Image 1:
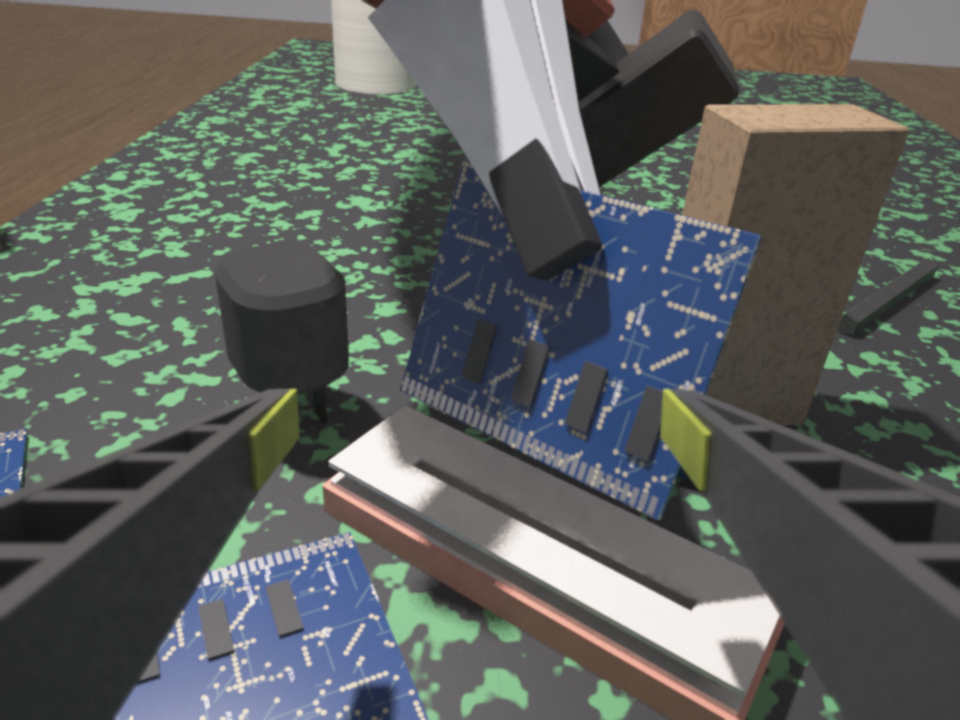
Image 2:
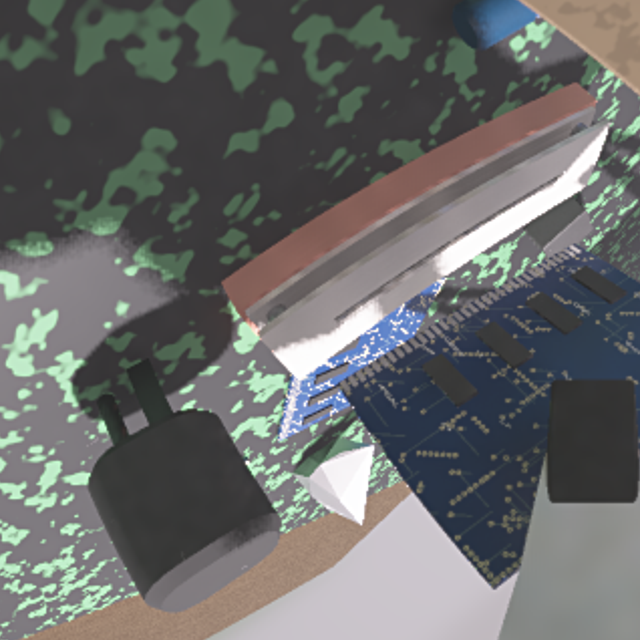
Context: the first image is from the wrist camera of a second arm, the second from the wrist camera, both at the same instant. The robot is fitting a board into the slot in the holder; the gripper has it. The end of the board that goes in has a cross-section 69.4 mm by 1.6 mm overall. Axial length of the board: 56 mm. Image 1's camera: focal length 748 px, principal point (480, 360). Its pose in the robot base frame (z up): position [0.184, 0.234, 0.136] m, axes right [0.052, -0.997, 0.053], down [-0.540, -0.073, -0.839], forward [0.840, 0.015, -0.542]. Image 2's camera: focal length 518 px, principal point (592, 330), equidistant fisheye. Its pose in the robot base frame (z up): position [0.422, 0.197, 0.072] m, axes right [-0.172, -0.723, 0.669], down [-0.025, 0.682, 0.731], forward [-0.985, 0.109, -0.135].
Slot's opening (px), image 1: (542, 524)
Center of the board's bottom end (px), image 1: (515, 447)
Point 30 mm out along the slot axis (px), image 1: (557, 416)
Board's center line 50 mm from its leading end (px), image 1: (586, 223)
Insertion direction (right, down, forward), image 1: [-0.05, 0.84, 0.54]
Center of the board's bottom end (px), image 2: (465, 307)
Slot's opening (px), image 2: (456, 242)
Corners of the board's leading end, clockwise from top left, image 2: (341, 379), (571, 244), (571, 249), (343, 384)
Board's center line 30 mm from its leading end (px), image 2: (549, 380)
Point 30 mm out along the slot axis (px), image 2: (532, 329)
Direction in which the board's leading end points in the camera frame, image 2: [-0.70, -0.51, 0.51]
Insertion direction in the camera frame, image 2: [-0.67, -0.73, 0.14]
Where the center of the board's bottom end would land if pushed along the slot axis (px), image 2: (425, 259)
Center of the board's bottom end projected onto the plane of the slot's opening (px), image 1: (510, 503)
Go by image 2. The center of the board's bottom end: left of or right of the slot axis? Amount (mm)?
Left, 8.5 mm
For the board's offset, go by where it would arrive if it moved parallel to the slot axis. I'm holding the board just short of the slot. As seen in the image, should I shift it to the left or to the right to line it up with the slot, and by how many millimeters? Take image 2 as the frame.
To the right, 8.5 mm
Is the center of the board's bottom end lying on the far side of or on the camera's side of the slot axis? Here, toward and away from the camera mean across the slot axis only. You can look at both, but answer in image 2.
Camera's side
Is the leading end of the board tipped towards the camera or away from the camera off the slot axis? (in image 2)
Away
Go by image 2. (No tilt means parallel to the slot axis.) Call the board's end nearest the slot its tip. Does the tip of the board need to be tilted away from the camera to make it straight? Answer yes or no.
no
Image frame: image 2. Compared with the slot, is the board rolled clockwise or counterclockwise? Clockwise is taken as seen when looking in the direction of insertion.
Clockwise
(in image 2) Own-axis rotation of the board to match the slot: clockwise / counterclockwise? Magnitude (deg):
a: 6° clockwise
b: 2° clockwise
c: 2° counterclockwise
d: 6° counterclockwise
d
